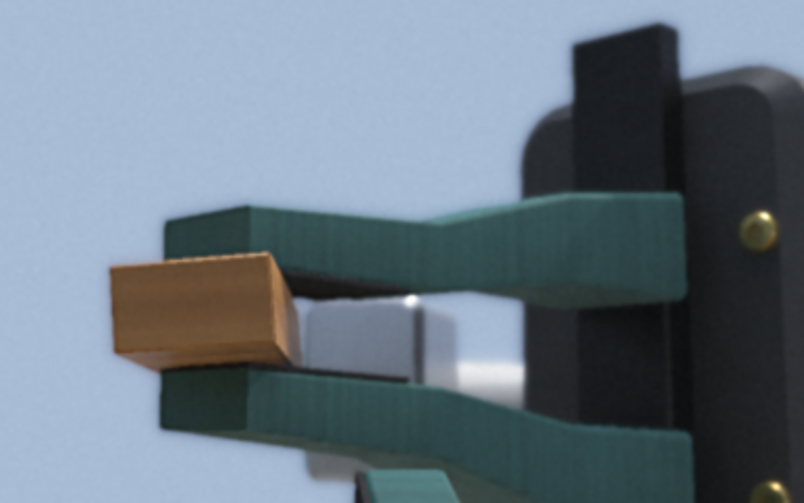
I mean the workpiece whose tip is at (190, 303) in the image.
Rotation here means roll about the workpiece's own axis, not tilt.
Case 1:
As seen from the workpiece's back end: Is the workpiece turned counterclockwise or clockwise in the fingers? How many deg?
Clockwise, 5°

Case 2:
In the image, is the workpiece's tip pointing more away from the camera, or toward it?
Toward

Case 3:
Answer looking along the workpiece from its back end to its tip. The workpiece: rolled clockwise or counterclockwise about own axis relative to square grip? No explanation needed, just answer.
Clockwise

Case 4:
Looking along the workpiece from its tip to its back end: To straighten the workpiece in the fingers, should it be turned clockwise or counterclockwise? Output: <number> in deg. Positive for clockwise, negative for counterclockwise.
5
